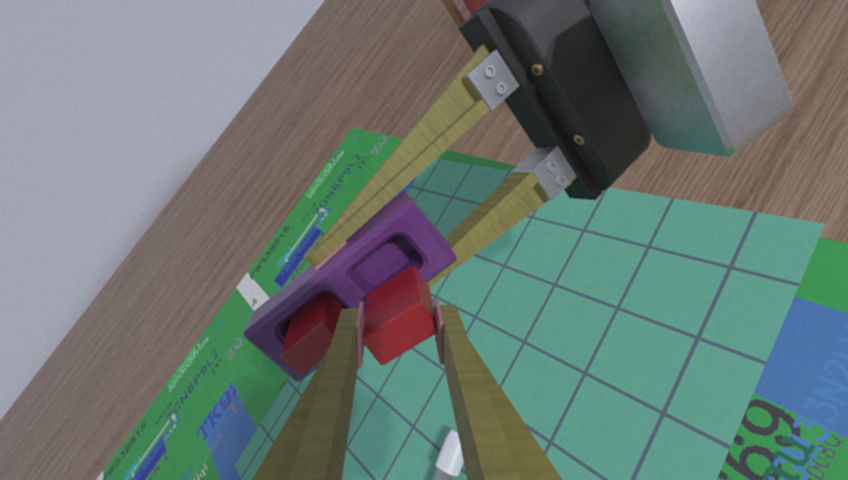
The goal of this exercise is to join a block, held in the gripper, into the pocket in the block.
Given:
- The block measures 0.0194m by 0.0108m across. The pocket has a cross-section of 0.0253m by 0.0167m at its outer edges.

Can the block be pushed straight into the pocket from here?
No. Tilt the block's tail end 4 deg right and 4 deg away from the camera, pivoting on its leading end. Turn it 6 deg counterclockwise, as seen from its tail end. Shift the block 2.6 mm left and 3.8 mm towards the camera. Then push it straight in.
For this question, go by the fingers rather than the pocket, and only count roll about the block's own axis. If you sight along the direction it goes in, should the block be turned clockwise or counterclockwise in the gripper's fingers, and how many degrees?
Clockwise, 32 degrees
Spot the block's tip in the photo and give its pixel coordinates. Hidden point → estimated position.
(398, 291)
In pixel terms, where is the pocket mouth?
(387, 270)
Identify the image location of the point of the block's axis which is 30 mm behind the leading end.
(400, 332)
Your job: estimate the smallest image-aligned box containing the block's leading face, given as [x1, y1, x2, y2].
[368, 266, 428, 315]
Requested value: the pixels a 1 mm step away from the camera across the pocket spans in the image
2.5
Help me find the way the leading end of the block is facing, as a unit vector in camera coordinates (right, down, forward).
[-0.07, -0.26, 0.96]
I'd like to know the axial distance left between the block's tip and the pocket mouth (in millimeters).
11.4 mm
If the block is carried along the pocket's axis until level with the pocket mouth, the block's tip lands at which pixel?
(396, 278)
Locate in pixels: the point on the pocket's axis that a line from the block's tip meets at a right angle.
(389, 282)
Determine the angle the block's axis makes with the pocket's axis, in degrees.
5 deg
